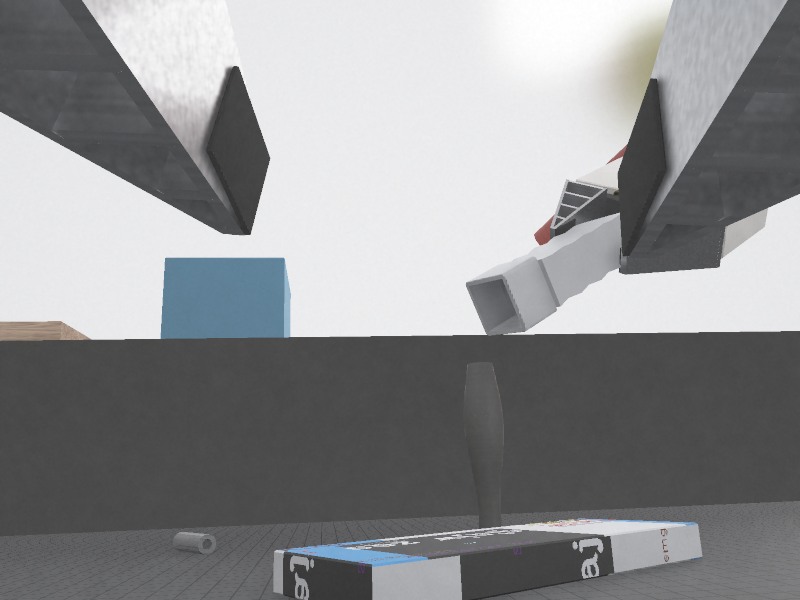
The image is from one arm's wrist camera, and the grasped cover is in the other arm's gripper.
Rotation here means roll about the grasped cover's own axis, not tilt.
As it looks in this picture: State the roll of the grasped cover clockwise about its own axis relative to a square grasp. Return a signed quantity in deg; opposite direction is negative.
-27
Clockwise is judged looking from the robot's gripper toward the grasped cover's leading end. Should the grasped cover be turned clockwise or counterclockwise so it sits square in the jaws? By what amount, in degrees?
27° counterclockwise
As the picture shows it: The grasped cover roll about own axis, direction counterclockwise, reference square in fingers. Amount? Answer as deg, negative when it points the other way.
27
